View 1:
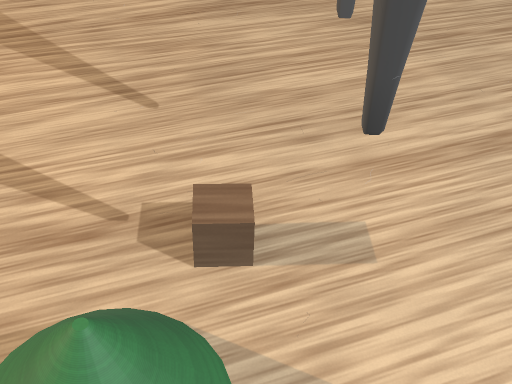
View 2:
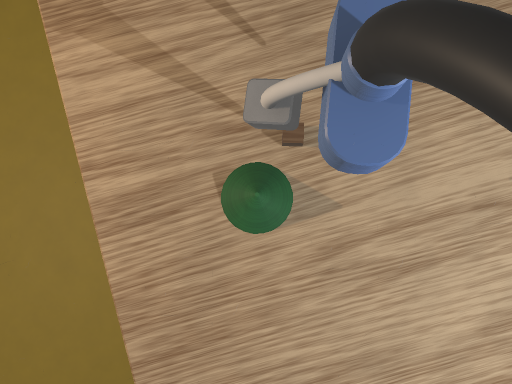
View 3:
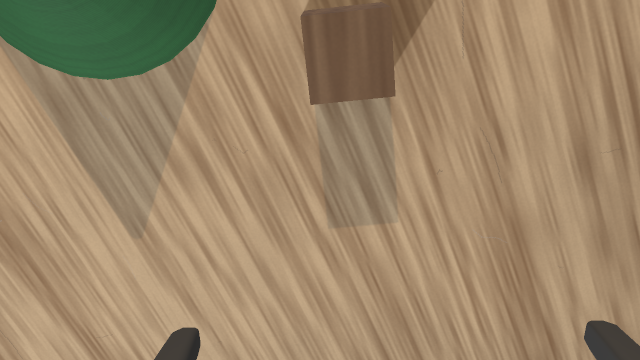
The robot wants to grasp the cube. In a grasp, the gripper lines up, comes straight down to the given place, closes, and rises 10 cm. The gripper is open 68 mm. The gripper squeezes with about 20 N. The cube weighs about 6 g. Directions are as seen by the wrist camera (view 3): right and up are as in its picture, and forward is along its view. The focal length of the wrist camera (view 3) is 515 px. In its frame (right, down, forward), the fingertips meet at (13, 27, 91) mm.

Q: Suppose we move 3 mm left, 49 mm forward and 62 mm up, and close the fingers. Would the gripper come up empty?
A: No
